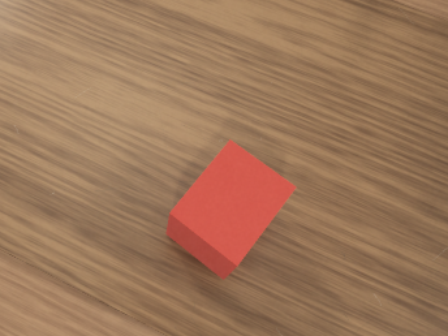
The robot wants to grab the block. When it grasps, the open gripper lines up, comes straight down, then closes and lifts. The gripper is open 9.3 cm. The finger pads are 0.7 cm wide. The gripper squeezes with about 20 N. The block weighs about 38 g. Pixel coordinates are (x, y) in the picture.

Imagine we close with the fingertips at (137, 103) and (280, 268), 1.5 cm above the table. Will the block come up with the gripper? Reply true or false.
true
